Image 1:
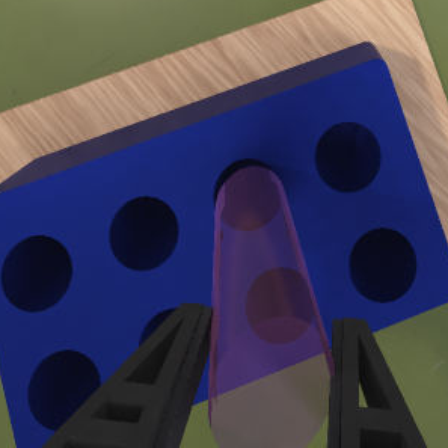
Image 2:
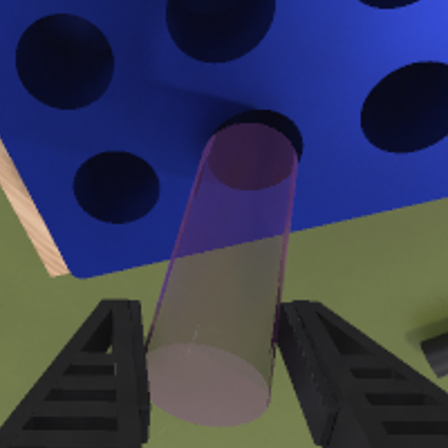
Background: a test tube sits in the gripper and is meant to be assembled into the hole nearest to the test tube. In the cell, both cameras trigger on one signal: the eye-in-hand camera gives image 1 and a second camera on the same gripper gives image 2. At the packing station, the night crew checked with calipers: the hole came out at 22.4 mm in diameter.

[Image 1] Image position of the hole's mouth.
(247, 194)
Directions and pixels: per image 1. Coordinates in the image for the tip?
(250, 202)
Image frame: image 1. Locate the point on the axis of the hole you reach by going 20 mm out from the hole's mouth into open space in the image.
(236, 232)
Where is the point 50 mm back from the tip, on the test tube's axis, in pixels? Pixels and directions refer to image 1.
(265, 319)
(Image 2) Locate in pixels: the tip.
(249, 161)
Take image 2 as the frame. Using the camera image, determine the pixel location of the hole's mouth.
(254, 152)
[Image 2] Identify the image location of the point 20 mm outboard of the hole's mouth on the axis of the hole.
(264, 199)
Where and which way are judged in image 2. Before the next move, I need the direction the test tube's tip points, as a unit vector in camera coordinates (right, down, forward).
[0.29, -0.67, 0.68]
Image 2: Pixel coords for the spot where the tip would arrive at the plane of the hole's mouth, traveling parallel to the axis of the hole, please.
(247, 151)
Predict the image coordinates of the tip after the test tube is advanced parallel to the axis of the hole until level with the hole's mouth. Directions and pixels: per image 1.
(252, 194)
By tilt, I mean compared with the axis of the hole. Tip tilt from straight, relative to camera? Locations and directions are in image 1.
6° away from the camera.
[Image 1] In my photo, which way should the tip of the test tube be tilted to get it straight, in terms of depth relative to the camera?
Toward the camera
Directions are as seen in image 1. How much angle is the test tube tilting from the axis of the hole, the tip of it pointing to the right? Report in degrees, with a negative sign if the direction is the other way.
-10
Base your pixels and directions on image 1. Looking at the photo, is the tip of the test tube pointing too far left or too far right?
It's pointing too far left.
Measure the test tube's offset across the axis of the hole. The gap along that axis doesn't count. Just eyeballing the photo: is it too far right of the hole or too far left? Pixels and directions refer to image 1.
It's too far right.
